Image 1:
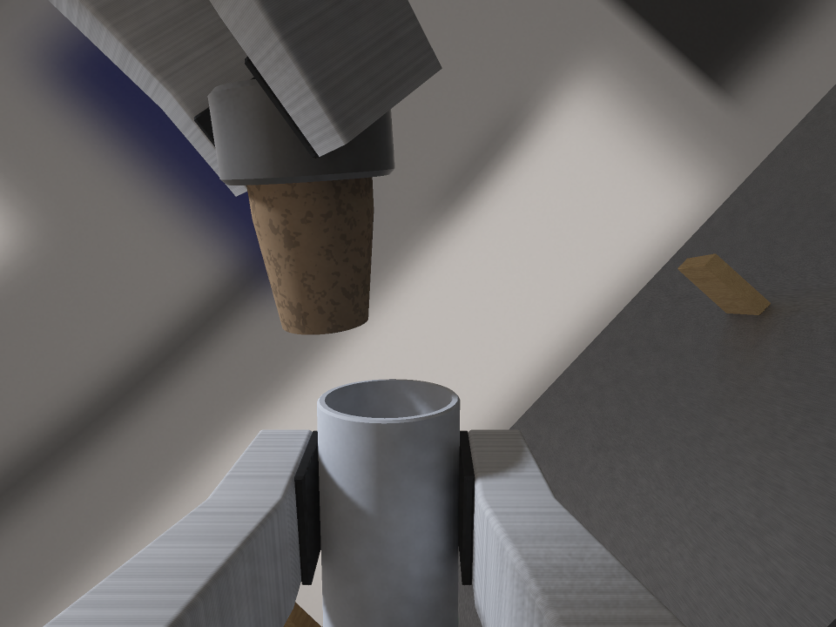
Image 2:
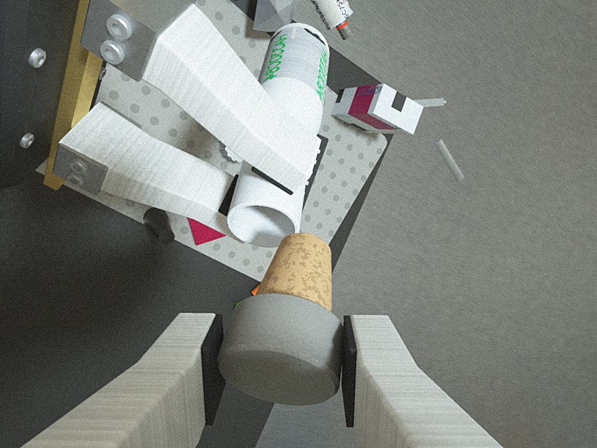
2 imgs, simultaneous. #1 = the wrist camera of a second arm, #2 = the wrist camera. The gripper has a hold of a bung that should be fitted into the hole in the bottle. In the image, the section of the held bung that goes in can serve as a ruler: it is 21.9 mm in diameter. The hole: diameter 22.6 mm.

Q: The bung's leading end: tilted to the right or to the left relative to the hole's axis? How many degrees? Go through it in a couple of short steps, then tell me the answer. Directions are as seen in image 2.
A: Leading end at (305, 250)
30 mm back along its center line: (286, 335)
If it were straight, that would be at (294, 342)
The difference has a component of 9.4 px to the left
At about 3.74 px/mm, that's 9.4 / 3.74 = 2.5 mm
Its tail end leans asin(2.5 / 30) = 5° that way, so its leading end points to the right
Answer: right, 5°
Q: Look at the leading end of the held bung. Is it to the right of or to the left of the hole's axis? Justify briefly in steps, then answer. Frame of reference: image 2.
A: Leading end at (305, 250), hole at (262, 227)
Gap along the axis ≈ 11.8 mm
Pushed straight in, it lands at (308, 221)
Its miss has a component of 44.5 px to the right
Scale that way ≈ 2.95 px/mm
Offset = 44.5 / 2.95 = 15.1 mm
Answer: right
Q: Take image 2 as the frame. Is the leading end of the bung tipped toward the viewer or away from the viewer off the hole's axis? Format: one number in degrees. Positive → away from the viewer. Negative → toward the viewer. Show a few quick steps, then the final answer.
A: If it were straight, the bung would be seen about 56° from end-on
It's seen about 49° from end-on
Its tail end leans 56 - 49 = 7° toward the viewer, so its leading end points away from the viewer
Answer: 7
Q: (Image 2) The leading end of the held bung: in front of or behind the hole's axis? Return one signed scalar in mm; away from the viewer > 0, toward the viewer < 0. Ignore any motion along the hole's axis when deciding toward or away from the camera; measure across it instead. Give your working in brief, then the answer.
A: Image 2: leading end at (305, 250), hole at (262, 227)
Image 1: leading end at (325, 321), hole at (389, 397)
Let g be the gap along the axis, d the offset away from image 2's camera, and s the offset to the right in image 2
s ≈ 15.1 mm
In image 2 it looks 4.7 mm out along the axis: 0.8 g + 0.6 d - 0.04 s = 4.7
In image 1 it looks -12.0 mm across the axis (right is positive): 0.93 d - 0.37 s = -12.0
Solving: g = 11.8 mm, d = -6.9 mm
Answer: -6.9
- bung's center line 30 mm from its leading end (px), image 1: (308, 161)
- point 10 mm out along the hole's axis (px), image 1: (388, 341)
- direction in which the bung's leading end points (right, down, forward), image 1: [0.06, 0.96, 0.27]
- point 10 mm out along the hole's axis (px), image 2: (257, 250)
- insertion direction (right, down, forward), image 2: [0.10, -0.78, 0.62]
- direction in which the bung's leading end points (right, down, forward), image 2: [0.17, -0.70, 0.70]
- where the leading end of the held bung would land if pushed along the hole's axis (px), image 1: (327, 381)
